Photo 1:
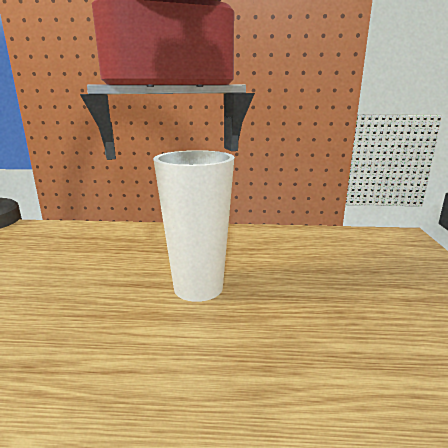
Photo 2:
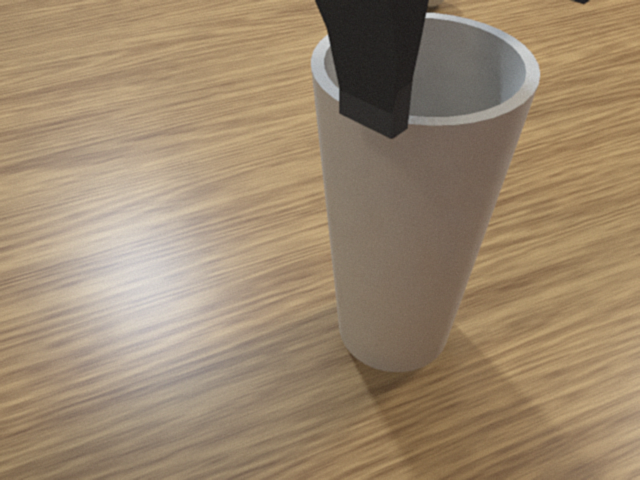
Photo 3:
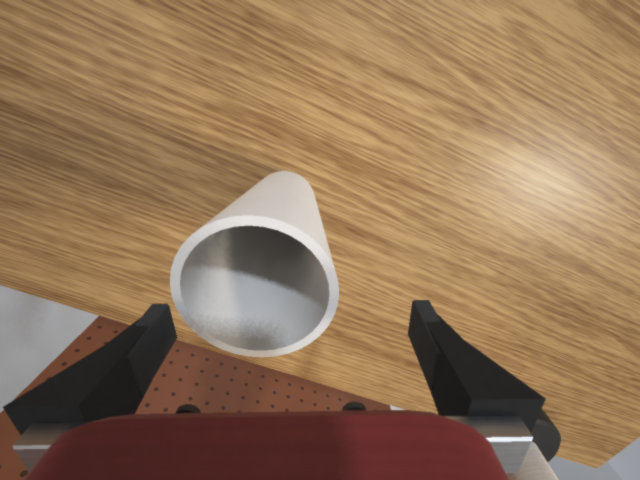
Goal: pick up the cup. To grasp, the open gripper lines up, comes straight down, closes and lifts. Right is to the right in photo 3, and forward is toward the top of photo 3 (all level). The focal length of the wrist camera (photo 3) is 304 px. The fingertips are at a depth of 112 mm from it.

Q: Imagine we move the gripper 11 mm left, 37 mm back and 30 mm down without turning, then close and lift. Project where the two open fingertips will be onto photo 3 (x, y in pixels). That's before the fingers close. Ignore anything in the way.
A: (191, 340) and (362, 337)

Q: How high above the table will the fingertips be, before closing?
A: 86 mm

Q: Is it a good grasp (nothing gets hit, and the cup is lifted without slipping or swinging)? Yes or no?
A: No

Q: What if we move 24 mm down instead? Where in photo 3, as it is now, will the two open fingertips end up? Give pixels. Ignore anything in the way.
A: (197, 285) and (394, 282)

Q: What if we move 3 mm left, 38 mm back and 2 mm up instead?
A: (181, 397) and (391, 394)

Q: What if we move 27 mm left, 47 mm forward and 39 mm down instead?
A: (125, 170) and (332, 168)

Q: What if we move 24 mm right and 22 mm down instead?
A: (251, 287) and (451, 284)

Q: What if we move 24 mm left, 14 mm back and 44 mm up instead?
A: (16, 479) and (358, 473)

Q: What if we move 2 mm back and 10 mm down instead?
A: (185, 308) and (401, 305)

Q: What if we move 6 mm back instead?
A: (176, 333) and (407, 330)

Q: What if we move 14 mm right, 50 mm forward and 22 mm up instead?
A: (151, 209) and (521, 205)
